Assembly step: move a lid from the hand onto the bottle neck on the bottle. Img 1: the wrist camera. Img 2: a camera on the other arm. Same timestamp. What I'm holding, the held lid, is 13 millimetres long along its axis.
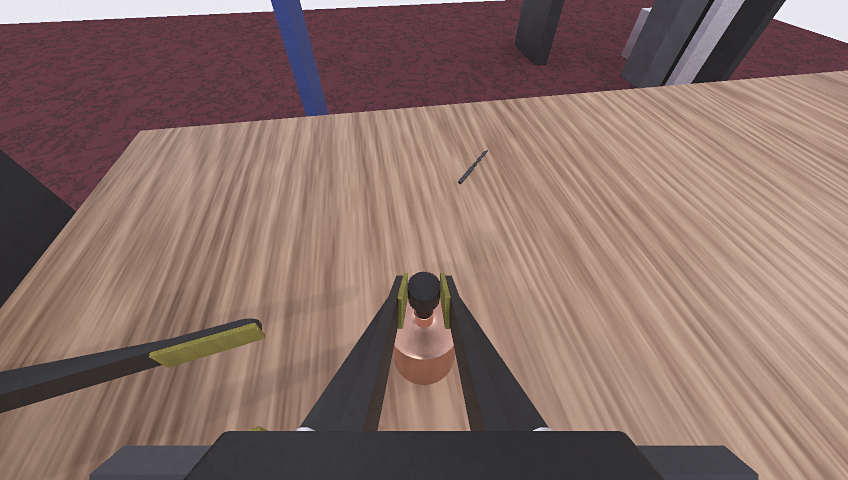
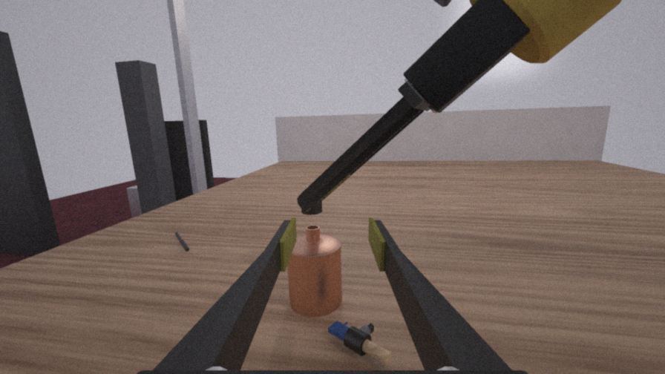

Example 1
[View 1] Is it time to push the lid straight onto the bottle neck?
Yes. It's lined up and straight, so guide it straight on.
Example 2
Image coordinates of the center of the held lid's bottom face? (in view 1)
[424, 298]
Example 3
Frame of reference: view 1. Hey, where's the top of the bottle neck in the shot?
[424, 310]
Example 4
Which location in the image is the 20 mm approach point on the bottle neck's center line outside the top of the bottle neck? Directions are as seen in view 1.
[424, 291]
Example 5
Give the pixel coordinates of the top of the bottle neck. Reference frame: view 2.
[312, 227]
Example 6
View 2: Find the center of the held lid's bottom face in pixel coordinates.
[311, 211]
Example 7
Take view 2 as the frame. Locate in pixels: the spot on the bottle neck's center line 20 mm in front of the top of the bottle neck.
[311, 203]
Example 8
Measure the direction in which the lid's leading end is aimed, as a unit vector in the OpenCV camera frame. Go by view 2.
[0.03, 0.98, 0.22]
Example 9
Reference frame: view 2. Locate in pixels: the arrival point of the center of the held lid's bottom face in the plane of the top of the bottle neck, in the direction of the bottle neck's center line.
[312, 227]
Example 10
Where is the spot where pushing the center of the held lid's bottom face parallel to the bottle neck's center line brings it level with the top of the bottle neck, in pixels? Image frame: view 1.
[424, 310]
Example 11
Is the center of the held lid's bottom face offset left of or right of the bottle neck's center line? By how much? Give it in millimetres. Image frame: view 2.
0.0 mm
